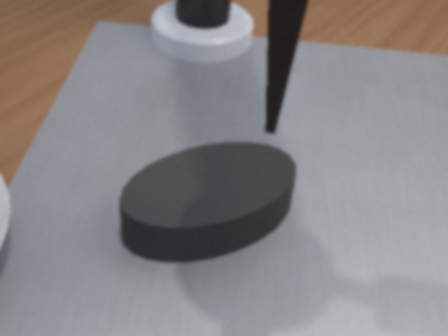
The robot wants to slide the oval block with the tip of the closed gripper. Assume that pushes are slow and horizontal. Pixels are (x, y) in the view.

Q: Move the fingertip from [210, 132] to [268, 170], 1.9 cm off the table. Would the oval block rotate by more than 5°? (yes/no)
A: yes

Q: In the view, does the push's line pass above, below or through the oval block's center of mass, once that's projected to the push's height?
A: Above it

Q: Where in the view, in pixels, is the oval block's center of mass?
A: [209, 198]

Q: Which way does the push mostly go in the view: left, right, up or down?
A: right
